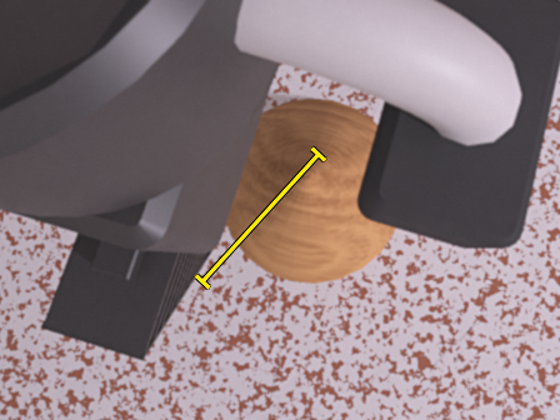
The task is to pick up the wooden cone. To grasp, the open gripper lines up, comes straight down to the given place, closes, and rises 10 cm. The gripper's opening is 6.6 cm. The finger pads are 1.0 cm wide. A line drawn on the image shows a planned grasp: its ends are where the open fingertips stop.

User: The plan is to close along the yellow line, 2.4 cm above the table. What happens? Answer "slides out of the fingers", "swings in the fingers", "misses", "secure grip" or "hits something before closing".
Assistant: hits something before closing
